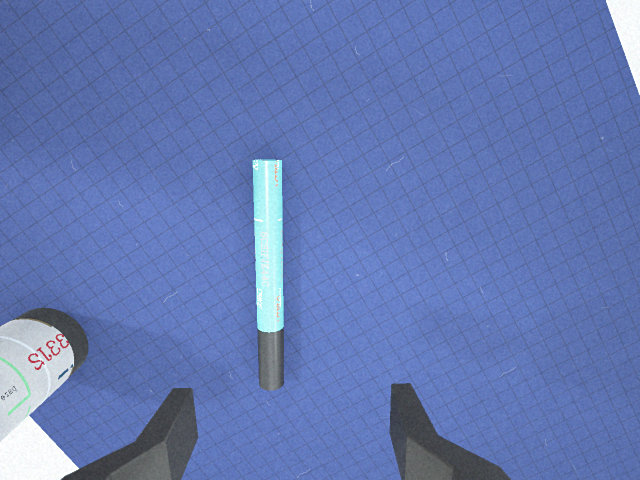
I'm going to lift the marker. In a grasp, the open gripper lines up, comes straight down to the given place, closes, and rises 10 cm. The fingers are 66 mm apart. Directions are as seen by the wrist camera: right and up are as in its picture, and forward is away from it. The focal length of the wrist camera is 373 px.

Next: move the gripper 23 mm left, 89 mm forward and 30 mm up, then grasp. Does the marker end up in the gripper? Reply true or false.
false
